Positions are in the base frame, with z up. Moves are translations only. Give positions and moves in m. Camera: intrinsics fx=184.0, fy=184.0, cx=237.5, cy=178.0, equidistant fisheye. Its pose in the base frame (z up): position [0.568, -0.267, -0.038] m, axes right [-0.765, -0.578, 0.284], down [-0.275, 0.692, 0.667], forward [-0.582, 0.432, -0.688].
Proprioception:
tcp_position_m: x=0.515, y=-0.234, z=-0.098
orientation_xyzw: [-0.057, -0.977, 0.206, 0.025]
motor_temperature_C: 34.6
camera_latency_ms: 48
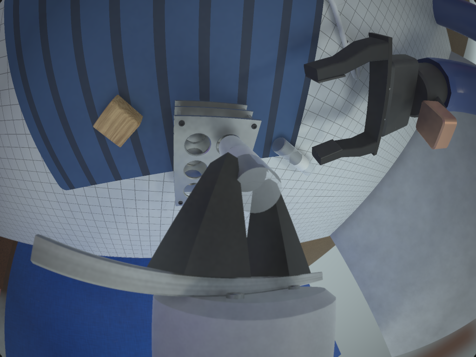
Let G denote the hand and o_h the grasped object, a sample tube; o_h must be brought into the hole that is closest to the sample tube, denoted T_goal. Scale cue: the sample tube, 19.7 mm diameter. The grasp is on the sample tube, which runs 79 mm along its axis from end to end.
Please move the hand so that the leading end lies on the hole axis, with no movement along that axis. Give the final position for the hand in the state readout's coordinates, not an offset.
x=0.512, y=-0.231, z=-0.098
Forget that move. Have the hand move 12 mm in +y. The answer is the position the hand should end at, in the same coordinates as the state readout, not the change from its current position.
x=0.515, y=-0.222, z=-0.098
